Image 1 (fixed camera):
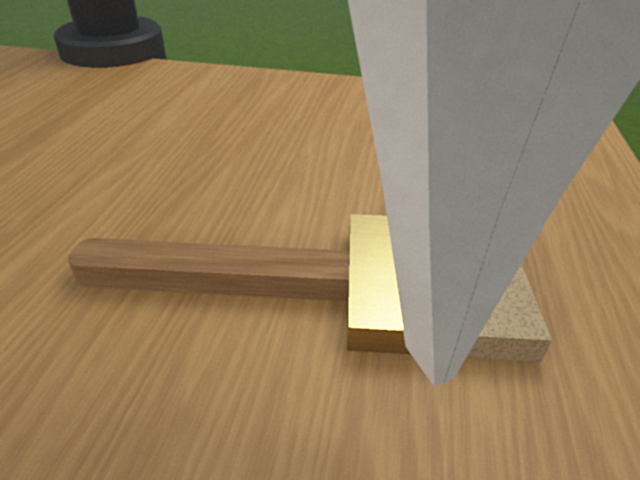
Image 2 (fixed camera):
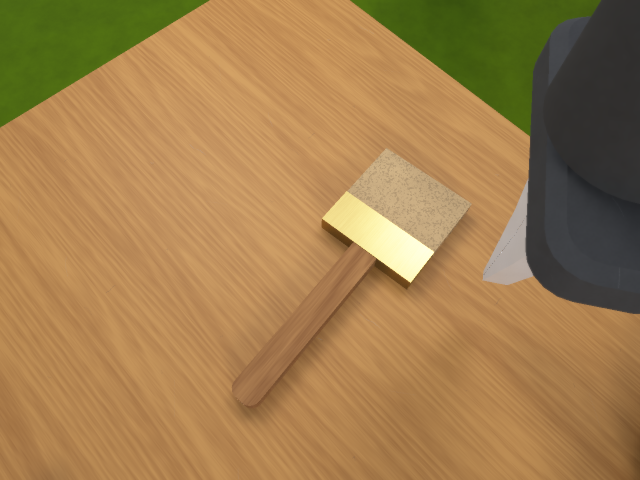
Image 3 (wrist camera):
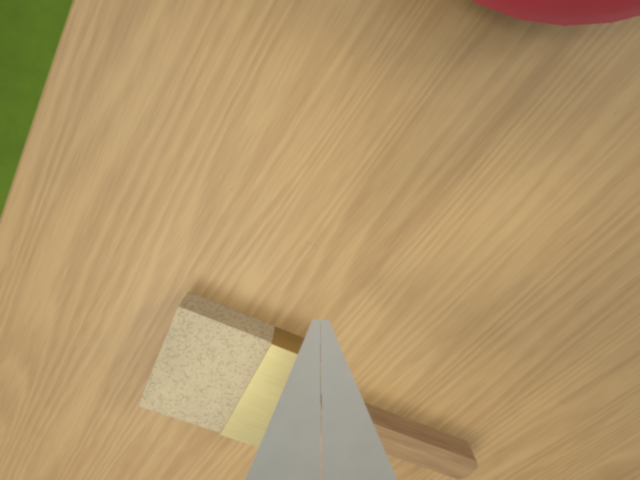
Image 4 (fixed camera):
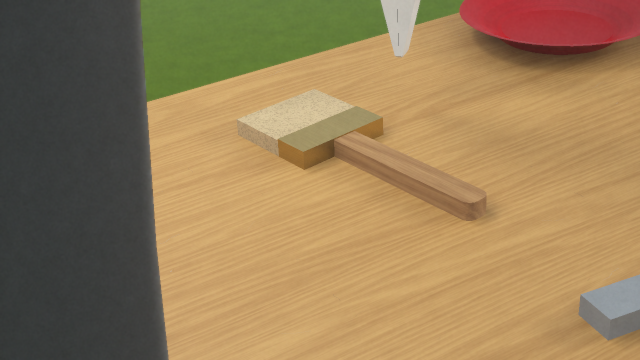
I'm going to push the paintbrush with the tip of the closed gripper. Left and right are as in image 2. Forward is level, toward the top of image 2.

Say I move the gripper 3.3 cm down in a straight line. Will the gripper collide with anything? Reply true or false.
false
